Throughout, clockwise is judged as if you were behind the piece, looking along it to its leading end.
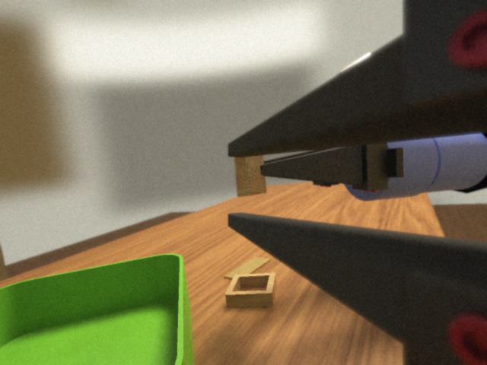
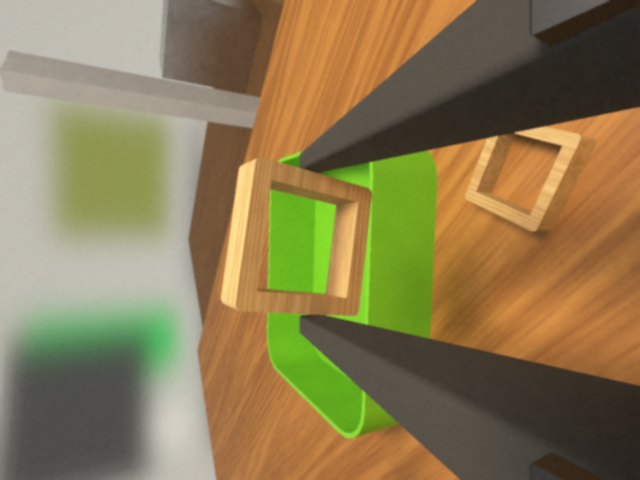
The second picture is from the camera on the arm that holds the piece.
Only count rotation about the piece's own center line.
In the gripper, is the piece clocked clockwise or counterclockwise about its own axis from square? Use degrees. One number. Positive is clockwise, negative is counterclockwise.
8

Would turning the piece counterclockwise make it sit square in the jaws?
Yes
